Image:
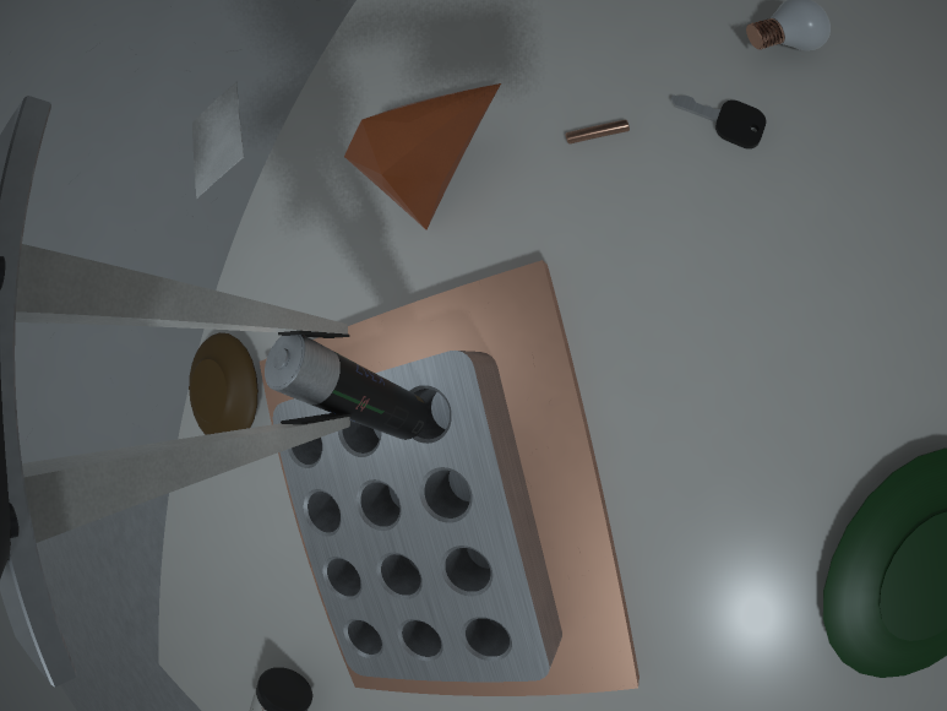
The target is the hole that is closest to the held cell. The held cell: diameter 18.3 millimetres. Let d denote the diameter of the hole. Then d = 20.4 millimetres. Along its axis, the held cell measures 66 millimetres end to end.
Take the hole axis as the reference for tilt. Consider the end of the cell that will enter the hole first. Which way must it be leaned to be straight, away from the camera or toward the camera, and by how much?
Away from the camera, 3°
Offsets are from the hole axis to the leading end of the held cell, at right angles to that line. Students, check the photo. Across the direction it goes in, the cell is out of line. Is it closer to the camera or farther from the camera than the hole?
Farther
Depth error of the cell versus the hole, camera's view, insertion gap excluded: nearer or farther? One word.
farther
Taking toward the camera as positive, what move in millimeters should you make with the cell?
4.0 mm
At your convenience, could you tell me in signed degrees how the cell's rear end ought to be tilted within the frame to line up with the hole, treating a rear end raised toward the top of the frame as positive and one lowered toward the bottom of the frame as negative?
-22°
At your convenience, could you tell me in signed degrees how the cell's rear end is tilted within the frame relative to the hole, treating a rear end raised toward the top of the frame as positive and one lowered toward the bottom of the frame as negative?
+22°
